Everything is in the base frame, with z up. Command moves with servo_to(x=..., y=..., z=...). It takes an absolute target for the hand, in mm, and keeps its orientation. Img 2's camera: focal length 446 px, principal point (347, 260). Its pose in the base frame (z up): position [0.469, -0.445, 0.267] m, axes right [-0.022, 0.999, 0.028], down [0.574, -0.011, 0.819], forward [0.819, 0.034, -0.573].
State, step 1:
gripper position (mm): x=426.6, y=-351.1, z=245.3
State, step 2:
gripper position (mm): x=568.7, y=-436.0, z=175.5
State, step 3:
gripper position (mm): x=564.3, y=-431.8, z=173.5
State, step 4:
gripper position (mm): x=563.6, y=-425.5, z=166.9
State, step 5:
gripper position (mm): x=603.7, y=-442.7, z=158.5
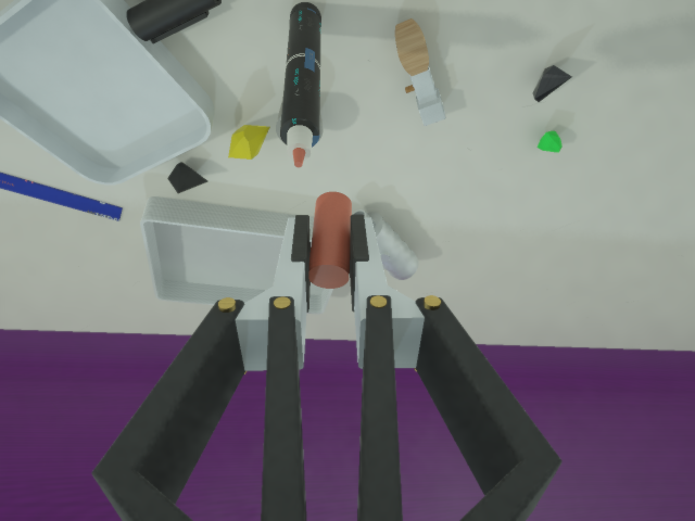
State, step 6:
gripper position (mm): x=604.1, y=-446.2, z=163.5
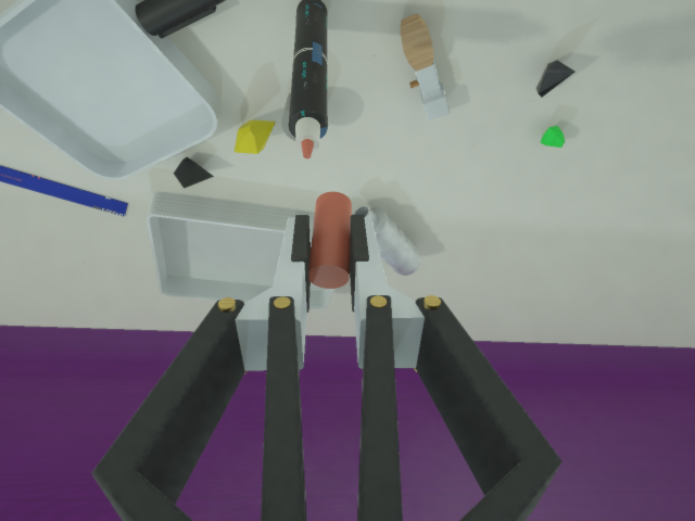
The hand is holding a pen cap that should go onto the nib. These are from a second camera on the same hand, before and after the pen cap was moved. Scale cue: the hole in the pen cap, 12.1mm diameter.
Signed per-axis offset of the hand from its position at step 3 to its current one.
x=39.8, y=-14.4, z=-10.0

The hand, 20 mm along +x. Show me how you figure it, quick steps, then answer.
Now at x=604.1, y=-446.2, z=163.5
Move by x=20.0, y=0.0, z=0.0
x: 604.1 + 20.0 = 624.1
y: -446.2 + 0.0 = -446.2
z: 163.5 + 0.0 = 163.5
Final answer: servo_to(x=624.1, y=-446.2, z=163.5)
